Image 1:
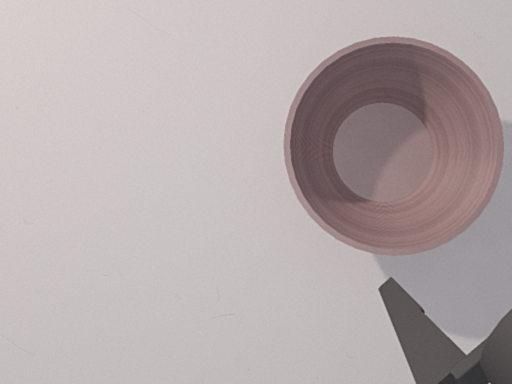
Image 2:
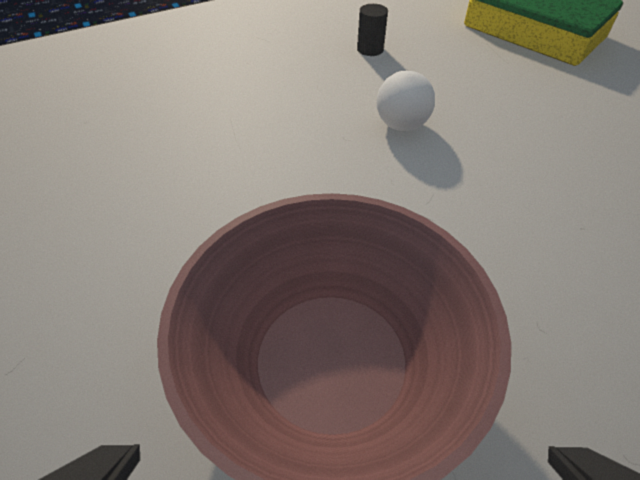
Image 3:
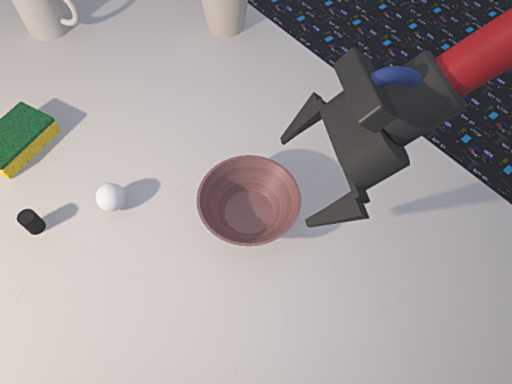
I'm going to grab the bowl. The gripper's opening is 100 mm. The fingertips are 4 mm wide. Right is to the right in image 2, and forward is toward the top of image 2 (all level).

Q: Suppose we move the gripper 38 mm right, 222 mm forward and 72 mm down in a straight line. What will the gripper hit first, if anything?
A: The bowl
